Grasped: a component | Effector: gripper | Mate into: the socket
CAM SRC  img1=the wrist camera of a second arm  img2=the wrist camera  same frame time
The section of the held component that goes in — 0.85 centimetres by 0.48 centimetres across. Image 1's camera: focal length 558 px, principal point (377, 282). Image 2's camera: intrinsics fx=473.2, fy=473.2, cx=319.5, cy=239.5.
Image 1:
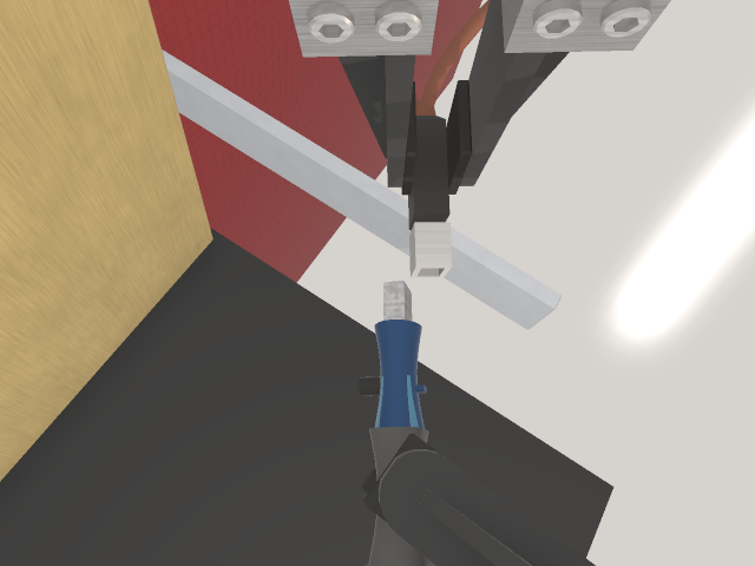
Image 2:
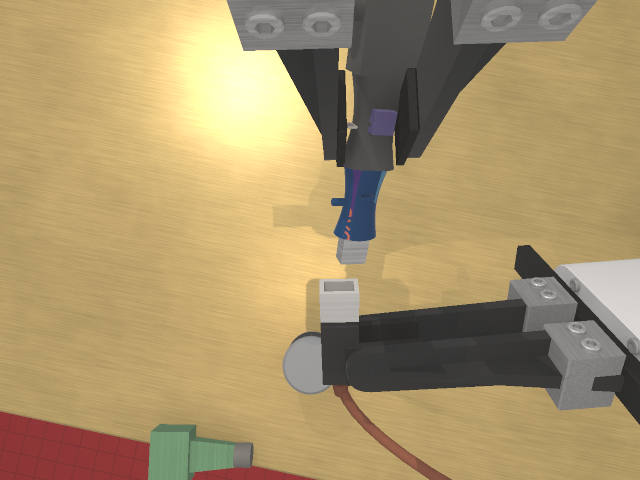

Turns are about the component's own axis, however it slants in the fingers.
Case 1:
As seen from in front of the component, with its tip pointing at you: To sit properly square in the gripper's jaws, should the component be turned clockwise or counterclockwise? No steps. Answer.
Counterclockwise
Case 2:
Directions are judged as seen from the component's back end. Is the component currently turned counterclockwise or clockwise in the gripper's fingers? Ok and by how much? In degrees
Counterclockwise, 17°
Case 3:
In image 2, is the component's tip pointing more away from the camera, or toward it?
Away
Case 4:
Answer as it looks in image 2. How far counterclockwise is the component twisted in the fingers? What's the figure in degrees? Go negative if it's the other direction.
+17
